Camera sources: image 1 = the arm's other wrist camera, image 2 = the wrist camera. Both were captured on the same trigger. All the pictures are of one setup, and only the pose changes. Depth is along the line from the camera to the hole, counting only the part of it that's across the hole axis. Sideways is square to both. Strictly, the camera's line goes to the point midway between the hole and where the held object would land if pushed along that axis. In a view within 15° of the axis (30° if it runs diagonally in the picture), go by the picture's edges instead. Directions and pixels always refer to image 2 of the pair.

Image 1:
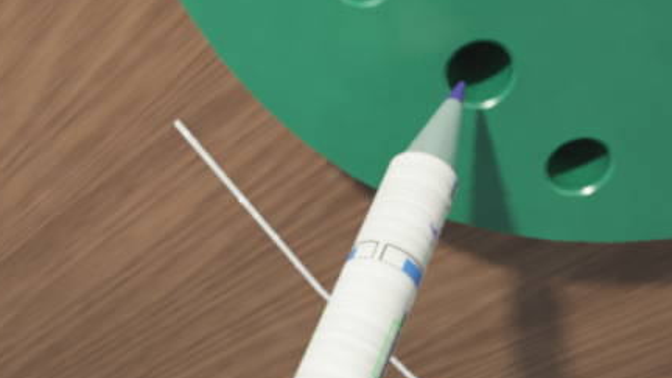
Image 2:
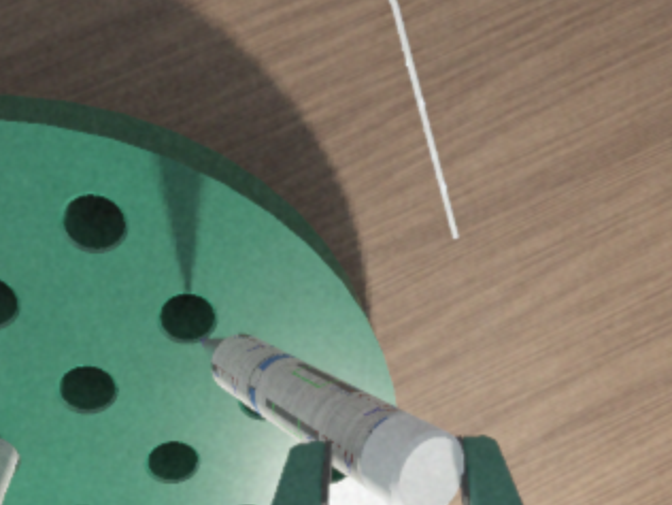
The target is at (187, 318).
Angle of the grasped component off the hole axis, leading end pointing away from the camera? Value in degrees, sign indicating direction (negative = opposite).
16.8
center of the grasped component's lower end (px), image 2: (202, 339)
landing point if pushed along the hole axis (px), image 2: (202, 325)

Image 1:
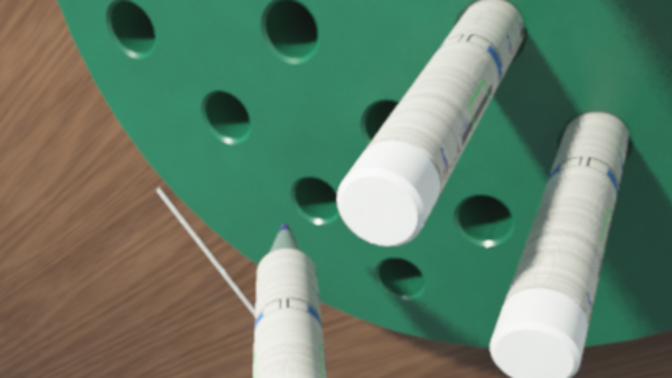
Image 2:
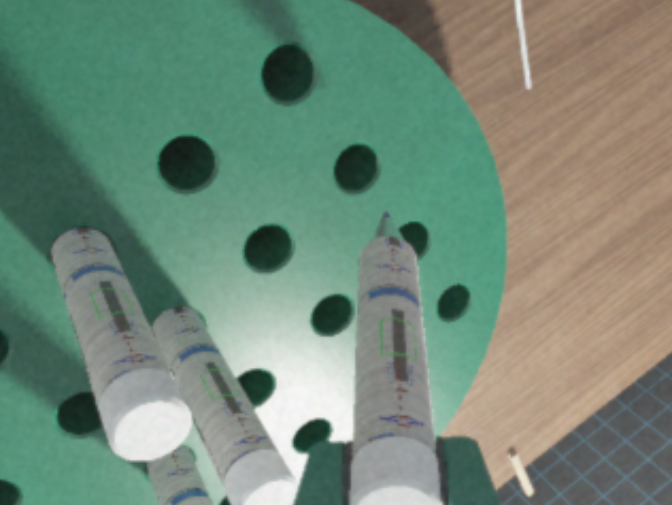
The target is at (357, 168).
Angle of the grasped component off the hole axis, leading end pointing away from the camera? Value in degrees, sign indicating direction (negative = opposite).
20.8
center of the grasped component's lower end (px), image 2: (386, 213)
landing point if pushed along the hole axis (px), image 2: (351, 186)

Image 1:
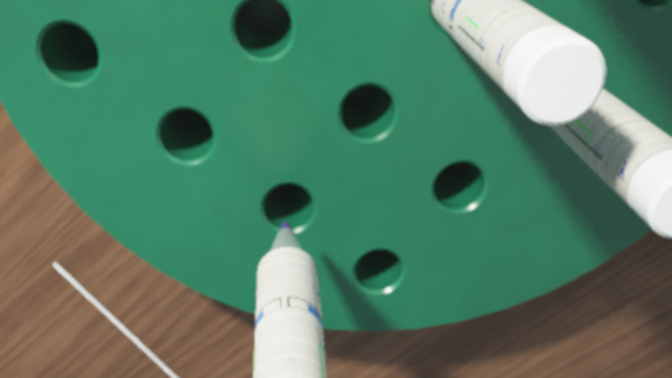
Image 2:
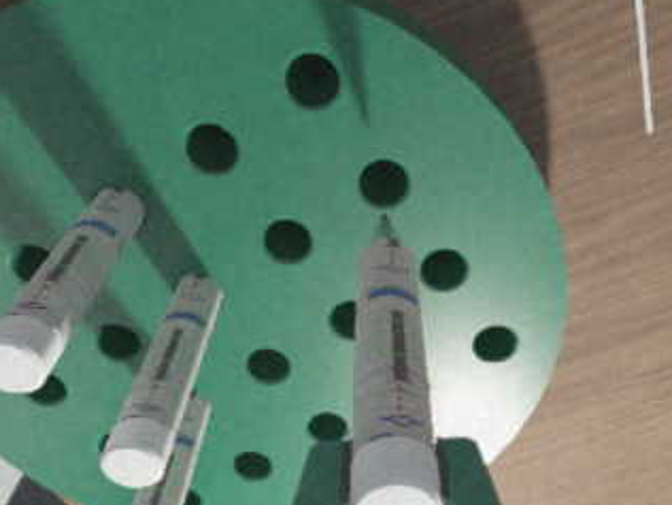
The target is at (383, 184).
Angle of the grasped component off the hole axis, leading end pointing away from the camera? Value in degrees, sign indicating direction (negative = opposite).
0.3
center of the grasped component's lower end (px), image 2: (384, 215)
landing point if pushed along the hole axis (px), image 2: (384, 192)

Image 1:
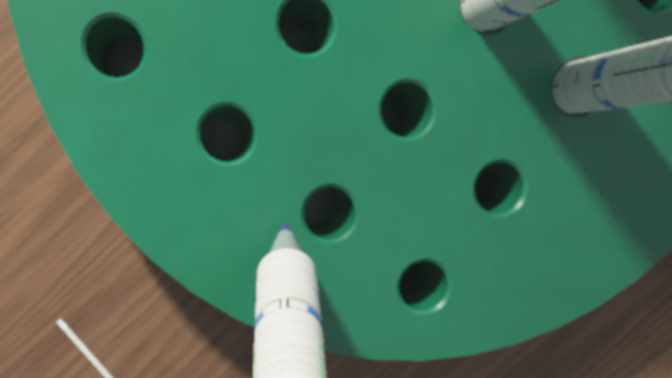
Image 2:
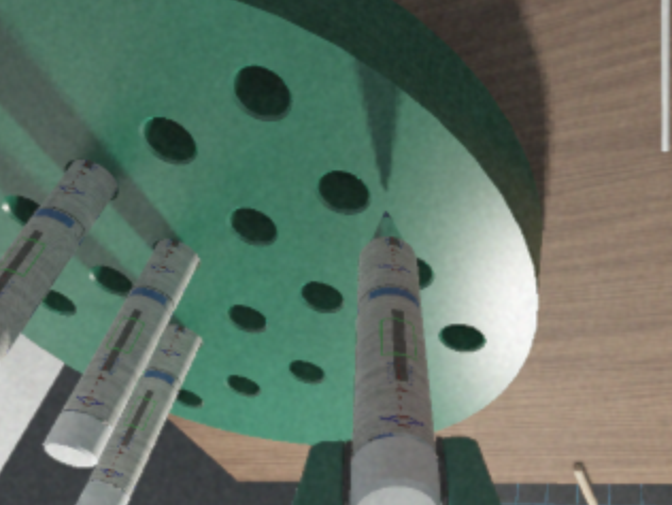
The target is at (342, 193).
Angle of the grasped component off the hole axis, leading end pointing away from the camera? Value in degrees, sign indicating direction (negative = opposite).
20.3
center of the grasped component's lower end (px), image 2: (386, 213)
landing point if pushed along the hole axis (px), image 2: (388, 204)

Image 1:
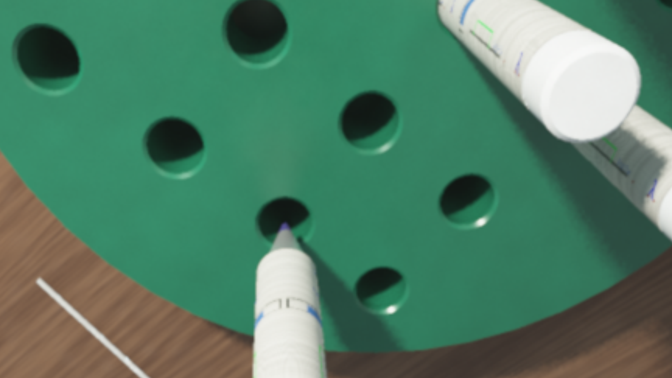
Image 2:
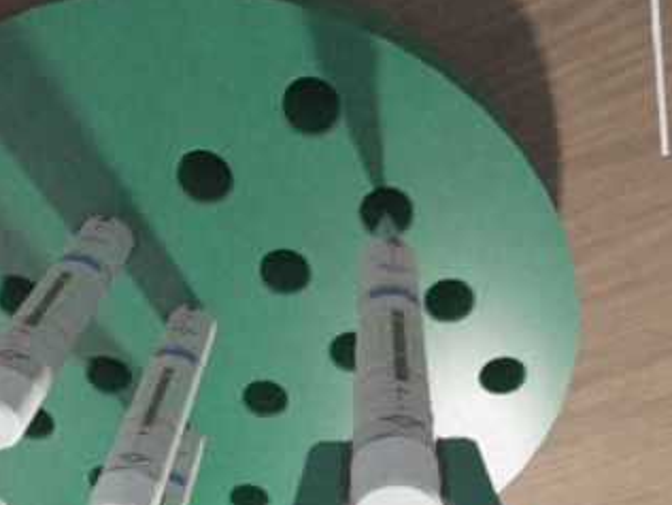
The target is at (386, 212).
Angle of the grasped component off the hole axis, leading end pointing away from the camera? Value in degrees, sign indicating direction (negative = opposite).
0.0
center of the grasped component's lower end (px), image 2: (386, 213)
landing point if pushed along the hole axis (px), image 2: (386, 212)

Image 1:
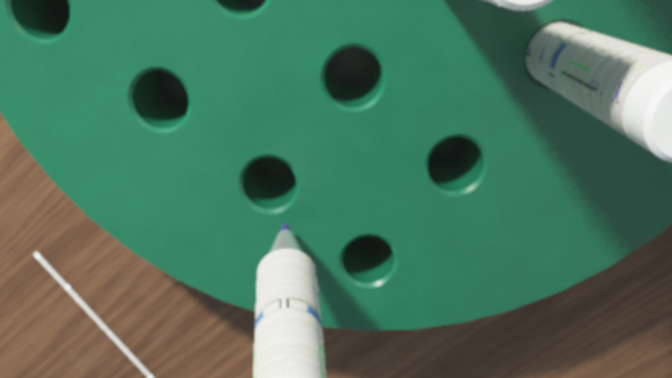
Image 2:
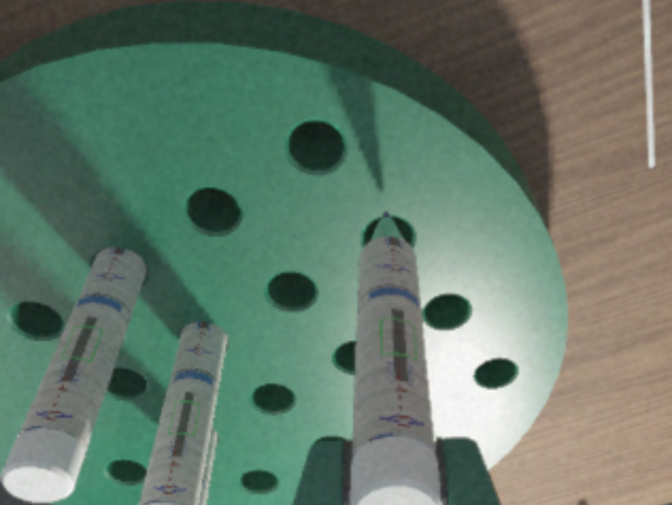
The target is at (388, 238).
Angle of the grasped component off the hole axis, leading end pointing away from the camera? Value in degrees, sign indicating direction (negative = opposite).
7.4
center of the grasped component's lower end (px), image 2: (386, 213)
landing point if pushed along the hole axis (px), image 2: (385, 206)
